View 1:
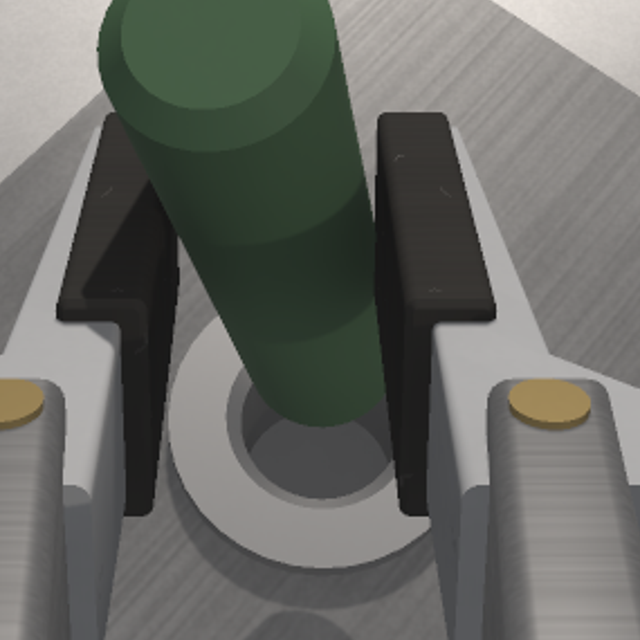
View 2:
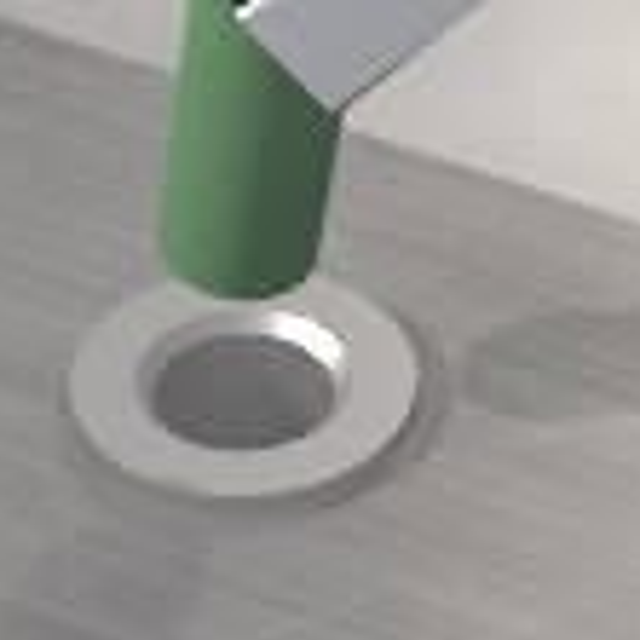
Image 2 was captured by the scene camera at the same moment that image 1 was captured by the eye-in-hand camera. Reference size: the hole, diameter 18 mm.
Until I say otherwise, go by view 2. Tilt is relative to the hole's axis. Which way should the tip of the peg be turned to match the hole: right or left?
Right

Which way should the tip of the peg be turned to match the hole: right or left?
Right

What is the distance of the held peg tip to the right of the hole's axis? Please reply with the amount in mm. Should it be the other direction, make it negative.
-0.3

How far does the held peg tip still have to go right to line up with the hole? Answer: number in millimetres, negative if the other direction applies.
0.3

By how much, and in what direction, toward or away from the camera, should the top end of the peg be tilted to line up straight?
6° away from the camera

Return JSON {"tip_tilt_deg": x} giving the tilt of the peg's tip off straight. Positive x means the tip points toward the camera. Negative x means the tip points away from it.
{"tip_tilt_deg": -6}
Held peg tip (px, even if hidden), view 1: (324, 357)
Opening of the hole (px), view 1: (321, 415)
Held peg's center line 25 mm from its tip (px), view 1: (297, 278)
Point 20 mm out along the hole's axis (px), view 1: (325, 339)
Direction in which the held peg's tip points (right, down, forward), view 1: [0.13, 0.43, 0.89]
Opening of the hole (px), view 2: (243, 379)
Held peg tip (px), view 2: (234, 257)
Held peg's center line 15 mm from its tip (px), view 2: (253, 139)
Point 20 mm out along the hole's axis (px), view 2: (235, 214)
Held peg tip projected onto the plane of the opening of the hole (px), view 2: (240, 379)
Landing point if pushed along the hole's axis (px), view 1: (321, 413)

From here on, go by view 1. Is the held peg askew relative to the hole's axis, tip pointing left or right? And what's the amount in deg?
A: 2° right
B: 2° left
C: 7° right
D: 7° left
C

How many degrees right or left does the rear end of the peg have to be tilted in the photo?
7° right.
